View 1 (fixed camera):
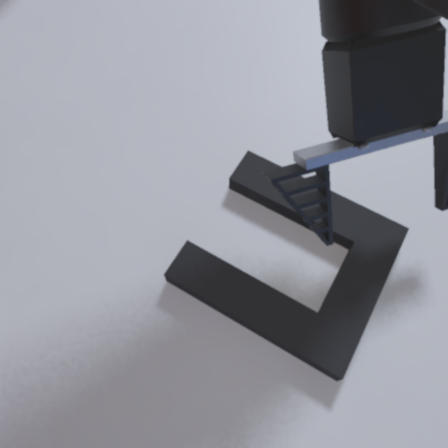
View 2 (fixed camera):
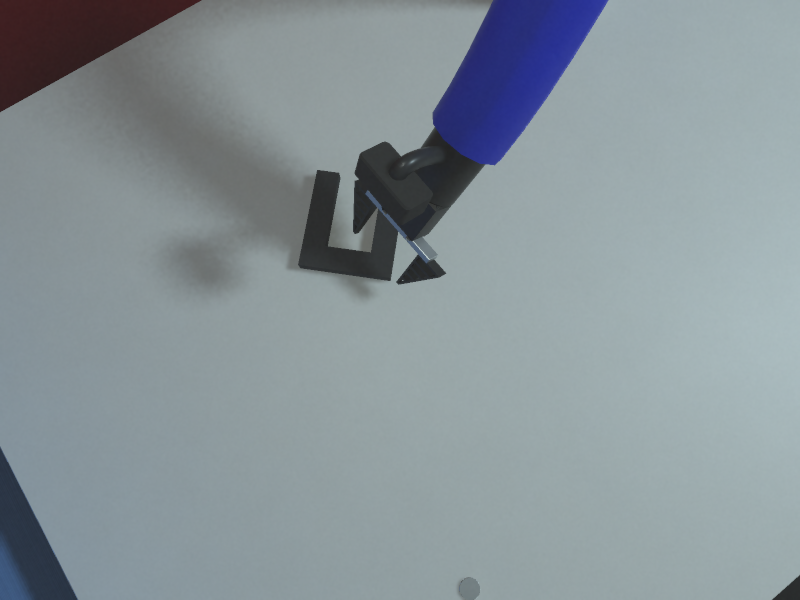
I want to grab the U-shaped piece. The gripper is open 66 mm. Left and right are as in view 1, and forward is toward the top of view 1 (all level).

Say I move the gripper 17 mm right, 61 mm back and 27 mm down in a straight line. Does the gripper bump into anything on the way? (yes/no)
yes
